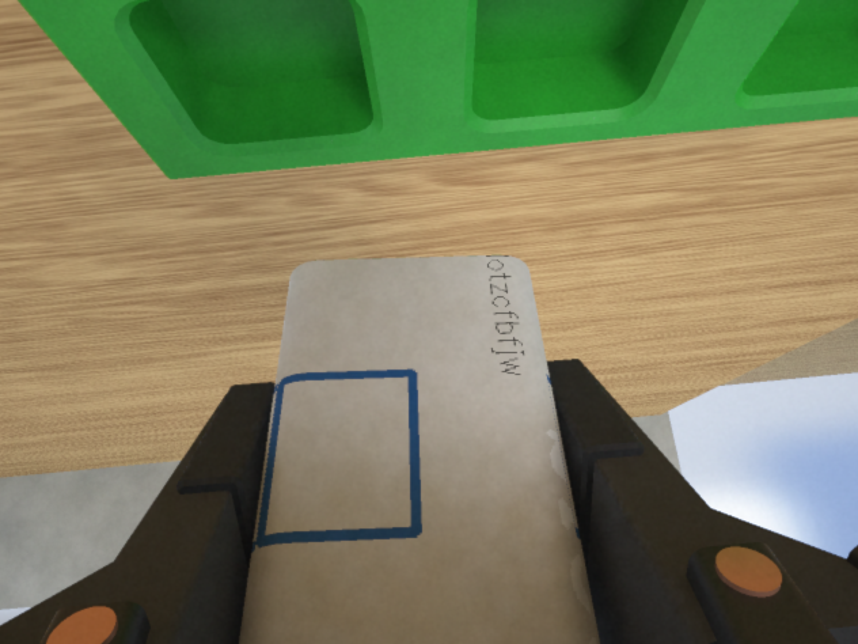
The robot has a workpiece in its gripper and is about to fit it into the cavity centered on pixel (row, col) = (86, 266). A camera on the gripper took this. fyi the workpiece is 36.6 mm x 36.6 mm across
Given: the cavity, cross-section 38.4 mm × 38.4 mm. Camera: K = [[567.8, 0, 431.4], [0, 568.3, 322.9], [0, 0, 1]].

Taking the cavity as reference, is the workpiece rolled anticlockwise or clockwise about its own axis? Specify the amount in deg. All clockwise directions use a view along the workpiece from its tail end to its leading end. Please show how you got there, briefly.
Across its leading end, its midline runs from [310, 330] to [513, 323]
Matched to the cavity, that would run from [311, 333] to [513, 320]
So it's rolled about 3° clockwise
=> Clockwise, 3°
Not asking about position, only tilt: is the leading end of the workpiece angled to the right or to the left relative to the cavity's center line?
Right
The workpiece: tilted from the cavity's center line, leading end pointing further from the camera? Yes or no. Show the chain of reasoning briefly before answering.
If it were straight, the workpiece would be seen about 72° from end-on
It's seen about 54° from end-on
Its tail end leans 72 - 54 = 18° nearer to the camera, so its leading end points further from the camera
=> Yes
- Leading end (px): [412, 326]
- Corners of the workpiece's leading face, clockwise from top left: [290, 260], [527, 254], [502, 375], [325, 381]
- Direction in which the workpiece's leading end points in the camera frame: [-0.04, -0.81, 0.59]
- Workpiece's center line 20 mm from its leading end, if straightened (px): [421, 443]
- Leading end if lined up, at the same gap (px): [265, 332]
